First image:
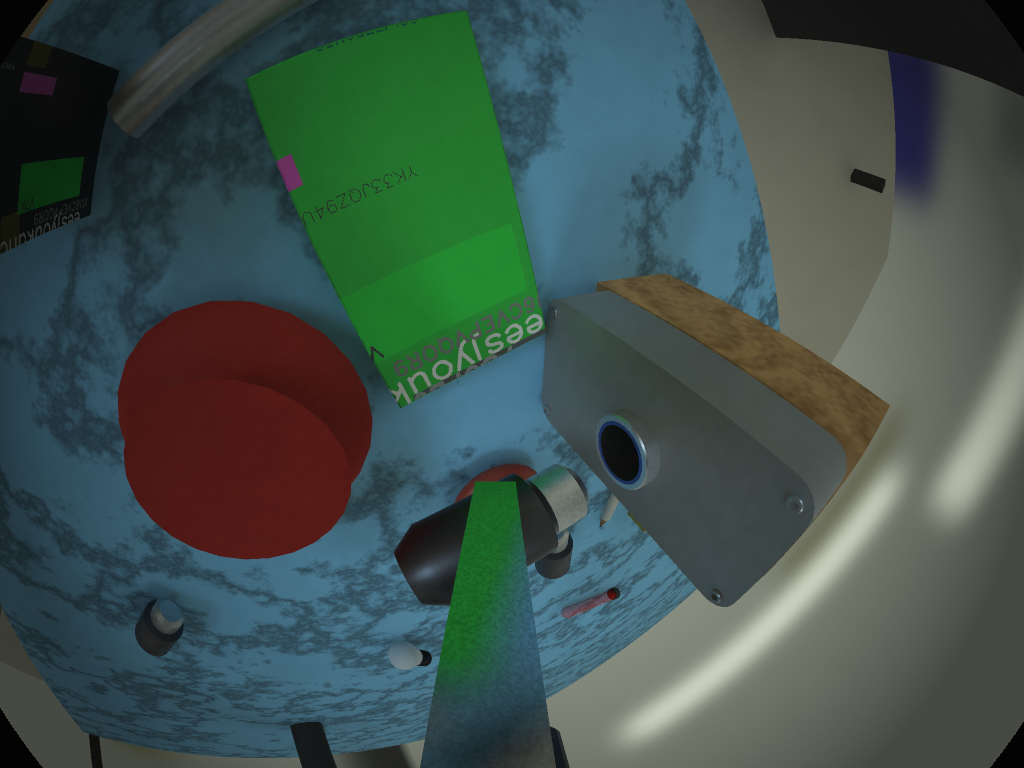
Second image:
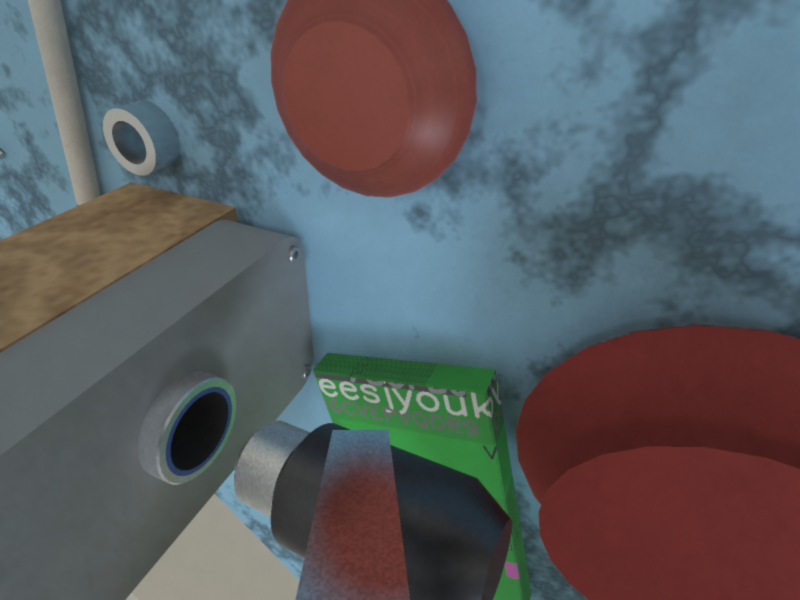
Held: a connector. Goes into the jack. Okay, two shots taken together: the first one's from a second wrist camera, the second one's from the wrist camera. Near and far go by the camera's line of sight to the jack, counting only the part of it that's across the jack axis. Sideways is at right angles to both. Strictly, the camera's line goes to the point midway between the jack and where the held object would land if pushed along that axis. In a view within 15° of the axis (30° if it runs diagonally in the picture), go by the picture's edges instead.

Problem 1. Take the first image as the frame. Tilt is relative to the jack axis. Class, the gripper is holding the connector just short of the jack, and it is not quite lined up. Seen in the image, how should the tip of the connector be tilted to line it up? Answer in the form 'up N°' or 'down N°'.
down 7°
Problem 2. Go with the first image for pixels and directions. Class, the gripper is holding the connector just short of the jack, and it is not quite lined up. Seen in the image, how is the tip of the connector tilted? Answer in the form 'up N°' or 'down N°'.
up 7°
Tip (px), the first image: [575, 486]
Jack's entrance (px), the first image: [619, 453]
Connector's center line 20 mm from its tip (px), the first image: [512, 523]
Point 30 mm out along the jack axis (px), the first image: [527, 492]
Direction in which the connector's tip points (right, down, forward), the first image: [0.84, -0.38, 0.37]
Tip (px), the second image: [256, 457]
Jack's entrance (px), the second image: [201, 430]
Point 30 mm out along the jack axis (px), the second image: [321, 483]
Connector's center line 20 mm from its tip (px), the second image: [339, 495]
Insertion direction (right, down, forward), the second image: [-0.91, -0.26, 0.33]
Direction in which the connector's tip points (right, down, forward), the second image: [-0.87, -0.21, 0.45]
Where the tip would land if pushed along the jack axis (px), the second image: [191, 429]
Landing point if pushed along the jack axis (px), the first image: [621, 464]
